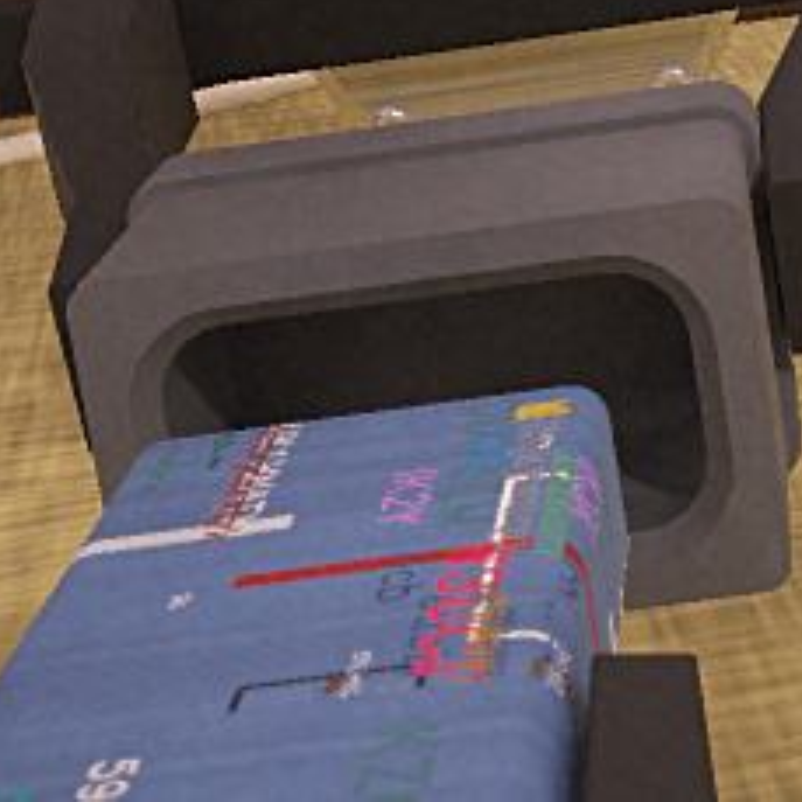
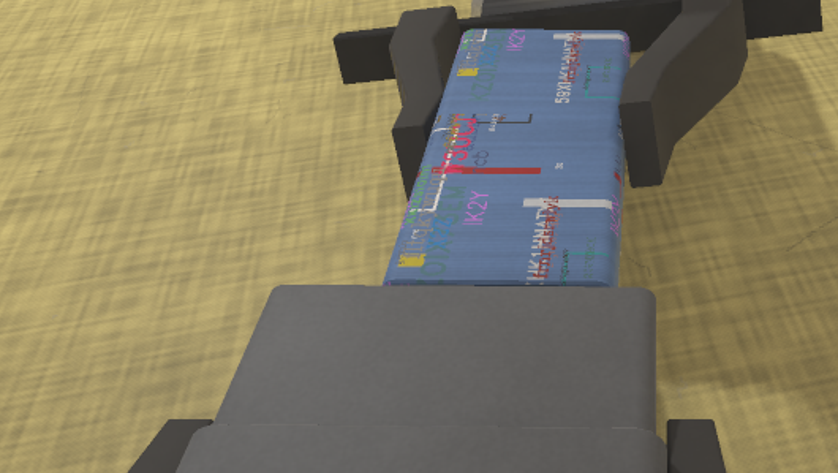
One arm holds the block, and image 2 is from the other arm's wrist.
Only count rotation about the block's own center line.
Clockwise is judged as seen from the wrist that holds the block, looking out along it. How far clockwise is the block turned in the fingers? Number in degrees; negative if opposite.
-8
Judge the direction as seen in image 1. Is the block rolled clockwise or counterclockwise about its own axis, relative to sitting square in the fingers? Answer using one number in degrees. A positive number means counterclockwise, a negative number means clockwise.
8
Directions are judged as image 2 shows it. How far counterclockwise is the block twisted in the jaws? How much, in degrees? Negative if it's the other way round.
-8
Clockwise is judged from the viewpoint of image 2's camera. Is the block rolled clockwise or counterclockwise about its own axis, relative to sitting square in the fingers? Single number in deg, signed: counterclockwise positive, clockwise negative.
-8
